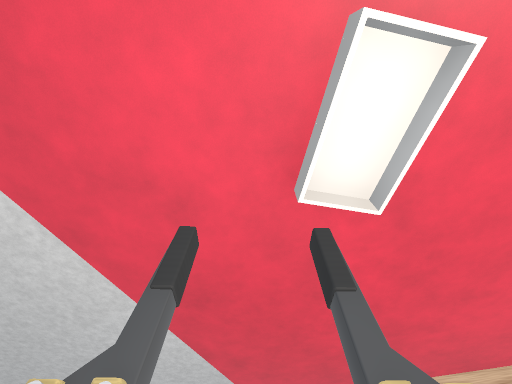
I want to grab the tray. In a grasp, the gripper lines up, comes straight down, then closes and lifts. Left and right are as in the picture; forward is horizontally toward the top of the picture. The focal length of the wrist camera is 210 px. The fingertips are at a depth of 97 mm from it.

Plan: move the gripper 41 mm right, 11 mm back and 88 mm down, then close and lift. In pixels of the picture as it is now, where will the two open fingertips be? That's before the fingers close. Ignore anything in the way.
(273, 174) and (334, 175)

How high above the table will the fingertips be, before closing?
18 mm

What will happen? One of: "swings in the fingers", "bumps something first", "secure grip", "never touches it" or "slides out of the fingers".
secure grip
